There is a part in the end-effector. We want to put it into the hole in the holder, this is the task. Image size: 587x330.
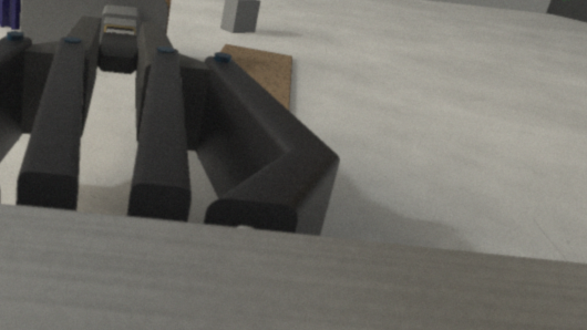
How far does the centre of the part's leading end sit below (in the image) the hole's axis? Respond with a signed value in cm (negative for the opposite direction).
-0.05
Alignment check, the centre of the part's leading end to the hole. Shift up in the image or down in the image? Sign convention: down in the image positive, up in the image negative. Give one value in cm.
0.05
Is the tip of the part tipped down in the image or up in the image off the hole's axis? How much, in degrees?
down, 1°
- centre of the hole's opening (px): (119, 32)
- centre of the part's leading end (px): (120, 35)
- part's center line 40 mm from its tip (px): (117, 60)
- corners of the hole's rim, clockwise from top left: (106, 26), (133, 28), (132, 39), (105, 36)
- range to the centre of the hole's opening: 20.5 cm
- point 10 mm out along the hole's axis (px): (119, 37)
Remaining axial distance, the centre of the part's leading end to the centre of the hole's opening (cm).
Unclear from nearly end-on: probably 0.00 to 1.10 cm. A look from the side would help.
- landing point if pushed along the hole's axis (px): (120, 31)
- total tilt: 1°
